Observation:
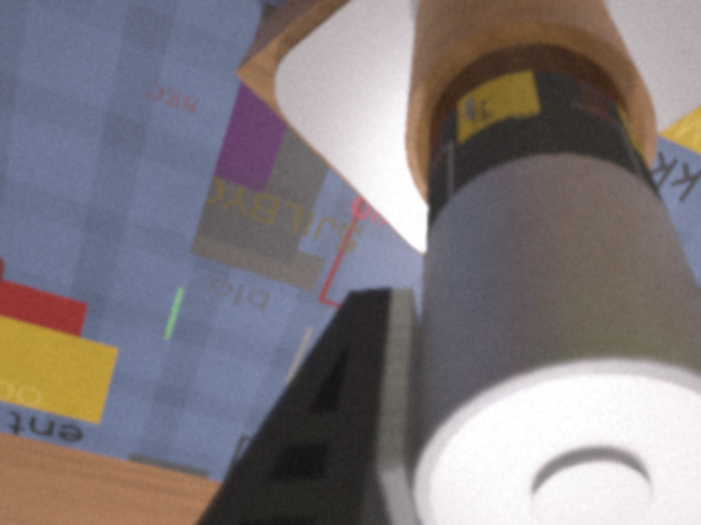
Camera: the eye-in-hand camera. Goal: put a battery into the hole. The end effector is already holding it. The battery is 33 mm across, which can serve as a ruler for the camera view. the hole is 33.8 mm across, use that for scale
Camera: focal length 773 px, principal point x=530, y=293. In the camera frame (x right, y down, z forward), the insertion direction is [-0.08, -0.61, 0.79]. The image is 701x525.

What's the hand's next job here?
It's lined up and straight, so guide it straight in.
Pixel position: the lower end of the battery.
x=534, y=172
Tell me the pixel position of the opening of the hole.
x=531, y=148
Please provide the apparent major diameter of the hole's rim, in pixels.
206 px
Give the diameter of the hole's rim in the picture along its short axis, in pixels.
185 px
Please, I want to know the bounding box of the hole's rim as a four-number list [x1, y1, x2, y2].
[428, 47, 633, 235]
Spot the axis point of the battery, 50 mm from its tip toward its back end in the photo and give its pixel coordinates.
x=575, y=405
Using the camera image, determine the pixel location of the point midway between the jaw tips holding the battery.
x=560, y=312
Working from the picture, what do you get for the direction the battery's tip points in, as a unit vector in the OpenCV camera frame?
[-0.08, -0.61, 0.79]
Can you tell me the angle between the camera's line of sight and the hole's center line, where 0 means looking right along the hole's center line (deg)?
28°
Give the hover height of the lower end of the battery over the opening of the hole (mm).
8.0 mm
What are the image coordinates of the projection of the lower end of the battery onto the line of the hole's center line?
x=536, y=172
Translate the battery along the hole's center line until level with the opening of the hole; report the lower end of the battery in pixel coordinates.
x=530, y=148
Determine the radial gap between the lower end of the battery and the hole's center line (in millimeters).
0.3 mm
